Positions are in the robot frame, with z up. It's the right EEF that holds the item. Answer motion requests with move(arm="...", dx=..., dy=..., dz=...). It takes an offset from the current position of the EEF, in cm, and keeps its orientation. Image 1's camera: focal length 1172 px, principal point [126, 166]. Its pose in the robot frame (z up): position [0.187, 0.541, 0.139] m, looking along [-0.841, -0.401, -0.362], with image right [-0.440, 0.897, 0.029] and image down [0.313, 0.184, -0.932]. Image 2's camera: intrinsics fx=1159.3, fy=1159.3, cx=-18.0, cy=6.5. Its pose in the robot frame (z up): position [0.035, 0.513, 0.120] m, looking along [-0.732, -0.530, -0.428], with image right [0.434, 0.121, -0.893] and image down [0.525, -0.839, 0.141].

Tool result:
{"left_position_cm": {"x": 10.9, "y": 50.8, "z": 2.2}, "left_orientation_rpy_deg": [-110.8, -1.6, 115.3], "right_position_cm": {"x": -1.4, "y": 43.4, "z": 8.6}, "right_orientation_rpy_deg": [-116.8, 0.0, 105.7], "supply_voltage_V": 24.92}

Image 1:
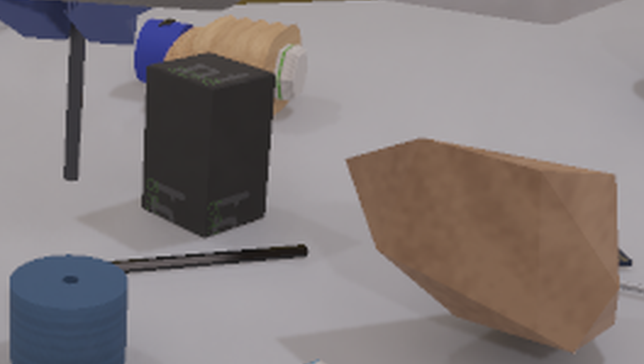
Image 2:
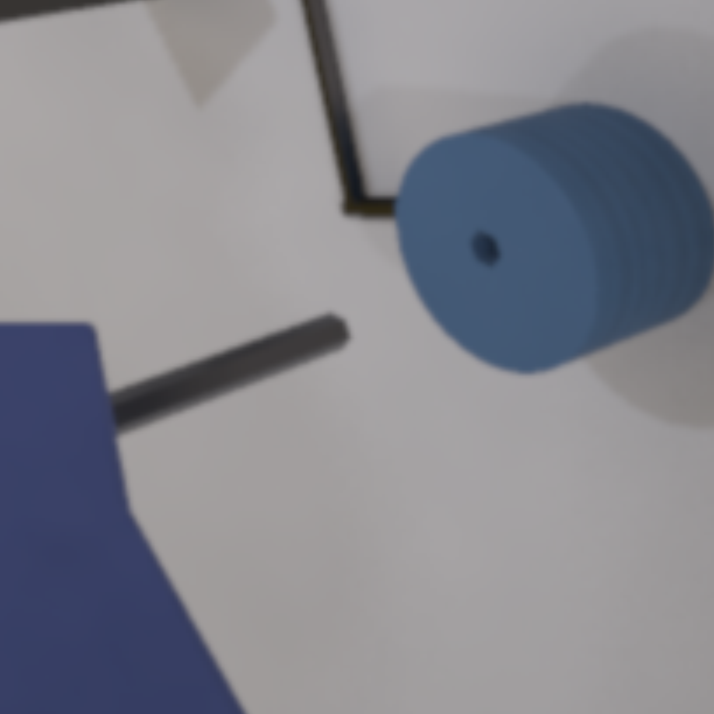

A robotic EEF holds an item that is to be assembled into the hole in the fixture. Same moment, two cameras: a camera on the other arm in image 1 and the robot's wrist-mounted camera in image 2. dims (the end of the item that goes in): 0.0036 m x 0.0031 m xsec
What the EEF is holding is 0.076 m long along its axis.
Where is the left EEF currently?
{"x": 10.9, "y": 50.8, "z": 2.2}
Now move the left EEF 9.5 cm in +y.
move(arm="left", dx=0.0, dy=9.5, dz=0.0)
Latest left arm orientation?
[-110.8, -1.6, 115.3]
